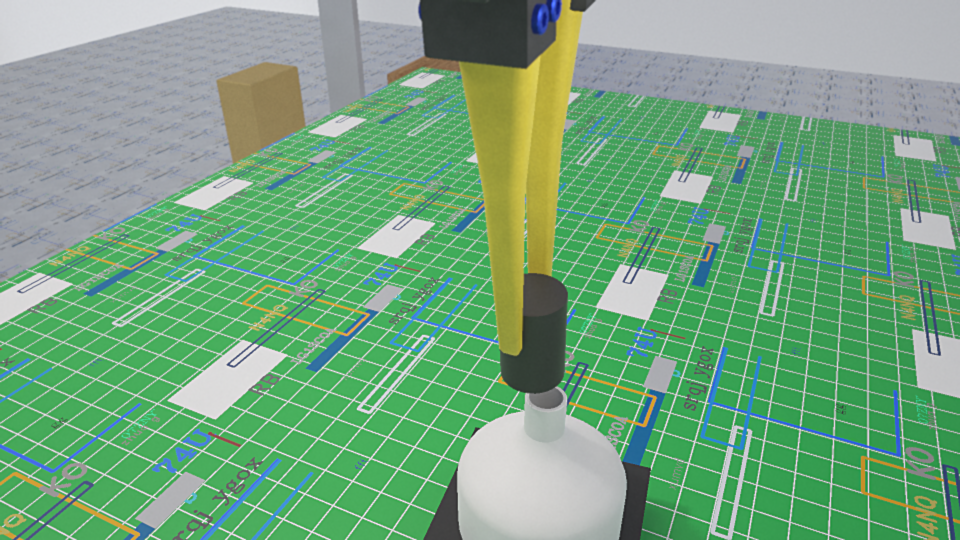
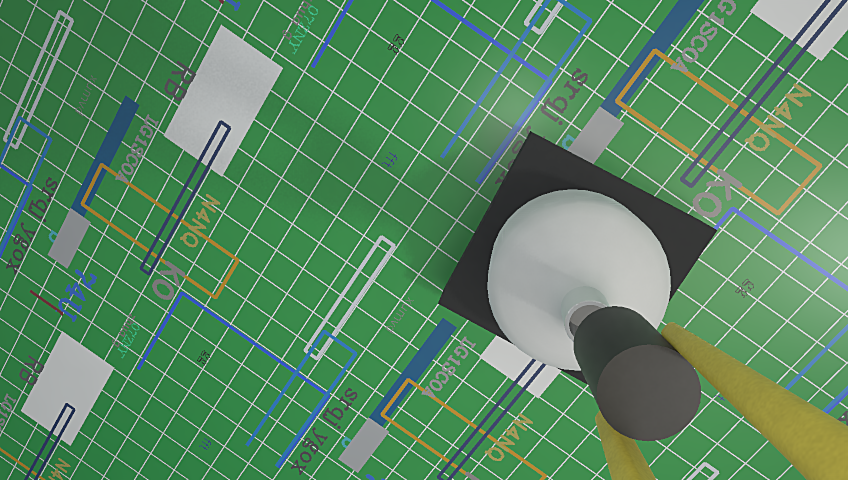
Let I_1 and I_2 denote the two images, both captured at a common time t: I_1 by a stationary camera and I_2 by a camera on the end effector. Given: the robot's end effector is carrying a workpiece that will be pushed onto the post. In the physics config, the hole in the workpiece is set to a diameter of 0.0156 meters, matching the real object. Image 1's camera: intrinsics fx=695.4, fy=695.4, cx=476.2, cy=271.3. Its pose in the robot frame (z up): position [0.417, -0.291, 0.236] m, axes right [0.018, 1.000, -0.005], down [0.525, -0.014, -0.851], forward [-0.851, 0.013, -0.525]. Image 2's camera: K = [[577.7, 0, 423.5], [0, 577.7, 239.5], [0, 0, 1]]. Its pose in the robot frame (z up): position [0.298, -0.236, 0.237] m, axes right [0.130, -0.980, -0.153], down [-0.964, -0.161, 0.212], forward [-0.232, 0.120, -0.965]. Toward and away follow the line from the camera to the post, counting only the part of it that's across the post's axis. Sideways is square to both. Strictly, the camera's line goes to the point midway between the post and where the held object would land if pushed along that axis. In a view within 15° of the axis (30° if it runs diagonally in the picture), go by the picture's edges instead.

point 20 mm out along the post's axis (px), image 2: x=600, y=353
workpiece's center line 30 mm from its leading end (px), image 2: x=646, y=390
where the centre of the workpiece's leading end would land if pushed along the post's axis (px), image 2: x=607, y=329
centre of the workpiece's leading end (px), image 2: x=613, y=344
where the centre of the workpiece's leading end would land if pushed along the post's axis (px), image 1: x=531, y=395
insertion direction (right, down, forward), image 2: [0.15, -0.21, 0.97]
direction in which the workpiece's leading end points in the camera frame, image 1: [0.04, 0.80, 0.60]
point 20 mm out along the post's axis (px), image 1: x=549, y=348
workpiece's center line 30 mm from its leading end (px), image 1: x=532, y=298
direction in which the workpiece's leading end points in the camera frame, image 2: [0.10, -0.14, 0.99]
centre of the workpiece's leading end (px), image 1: x=532, y=370
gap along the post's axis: 1.07 cm
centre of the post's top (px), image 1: x=546, y=397
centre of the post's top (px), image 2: x=590, y=324
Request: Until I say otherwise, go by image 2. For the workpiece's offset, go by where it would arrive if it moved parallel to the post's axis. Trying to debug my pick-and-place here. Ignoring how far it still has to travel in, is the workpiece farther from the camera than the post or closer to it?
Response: Farther
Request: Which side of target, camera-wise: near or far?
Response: Far.
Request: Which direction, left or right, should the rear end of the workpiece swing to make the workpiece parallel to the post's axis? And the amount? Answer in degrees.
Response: left, 4.5°
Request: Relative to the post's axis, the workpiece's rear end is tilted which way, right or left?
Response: right
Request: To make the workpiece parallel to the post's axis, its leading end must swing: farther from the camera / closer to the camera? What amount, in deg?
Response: closer, 3.0°
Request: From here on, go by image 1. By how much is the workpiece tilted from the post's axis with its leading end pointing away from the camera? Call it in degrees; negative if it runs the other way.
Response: 5.1
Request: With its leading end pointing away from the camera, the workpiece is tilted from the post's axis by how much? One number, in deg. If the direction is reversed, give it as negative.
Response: 5.1
